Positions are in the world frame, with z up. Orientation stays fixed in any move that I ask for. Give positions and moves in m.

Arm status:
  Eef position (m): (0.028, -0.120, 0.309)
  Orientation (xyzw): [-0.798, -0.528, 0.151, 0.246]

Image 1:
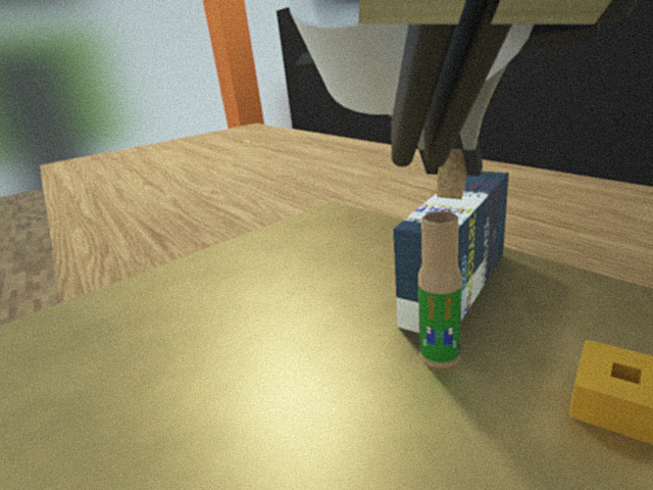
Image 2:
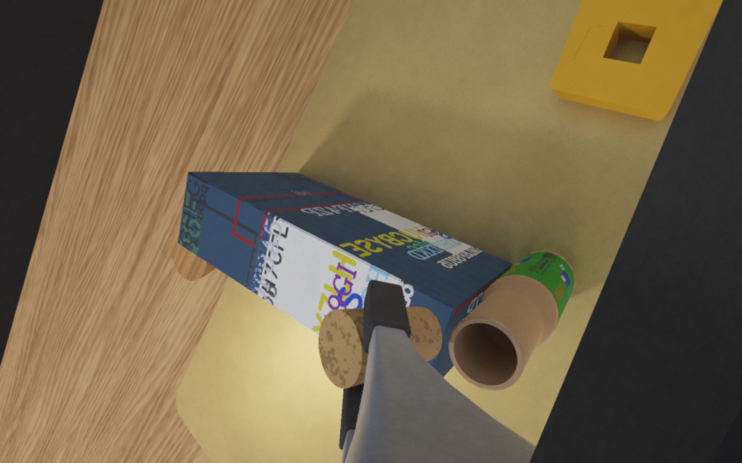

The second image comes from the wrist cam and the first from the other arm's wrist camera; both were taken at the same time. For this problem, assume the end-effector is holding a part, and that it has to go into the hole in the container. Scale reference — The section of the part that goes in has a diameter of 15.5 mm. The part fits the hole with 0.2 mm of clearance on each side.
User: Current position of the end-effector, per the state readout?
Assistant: (0.028, -0.120, 0.309)
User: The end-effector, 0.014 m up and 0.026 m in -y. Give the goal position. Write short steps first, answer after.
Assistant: Now at (0.028, -0.120, 0.309)
Move by (0.000, -0.026, 0.014)
x: 0.028 + 0.000 = 0.028
y: -0.120 - 0.026 = -0.146
z: 0.309 + 0.014 = 0.323
So: (0.028, -0.146, 0.323)
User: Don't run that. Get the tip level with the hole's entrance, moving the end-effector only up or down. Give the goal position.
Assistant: (0.028, -0.120, 0.304)
